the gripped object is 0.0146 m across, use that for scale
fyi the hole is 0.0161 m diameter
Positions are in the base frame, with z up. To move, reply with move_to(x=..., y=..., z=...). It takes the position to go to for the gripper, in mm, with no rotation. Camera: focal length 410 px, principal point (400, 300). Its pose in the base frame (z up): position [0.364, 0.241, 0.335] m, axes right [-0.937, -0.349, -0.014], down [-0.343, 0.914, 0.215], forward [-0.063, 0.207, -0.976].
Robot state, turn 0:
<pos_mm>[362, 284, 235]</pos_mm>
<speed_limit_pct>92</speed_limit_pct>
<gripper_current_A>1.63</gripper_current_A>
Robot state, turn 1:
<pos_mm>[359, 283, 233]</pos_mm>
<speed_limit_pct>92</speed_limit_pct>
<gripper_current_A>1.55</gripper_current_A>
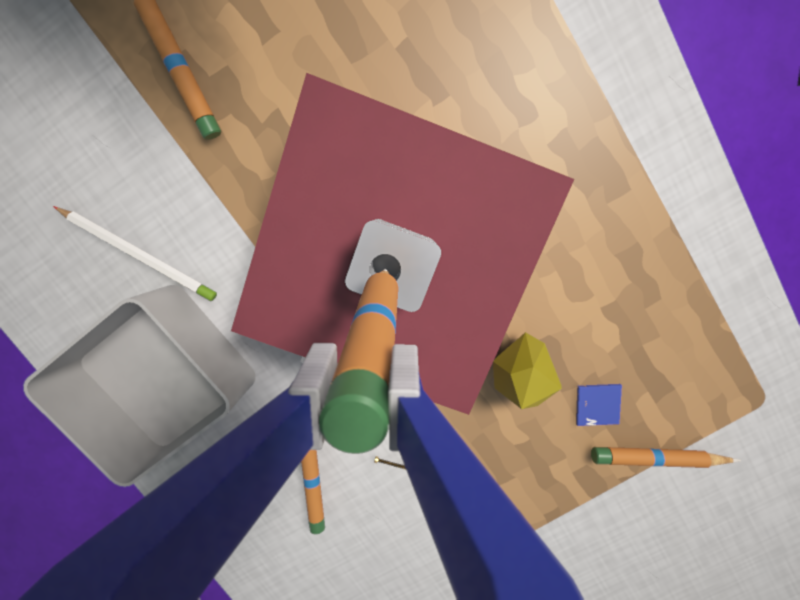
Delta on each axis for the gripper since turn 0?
[-3, -1, -2]

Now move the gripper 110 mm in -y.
move_to(x=359, y=173, z=233)
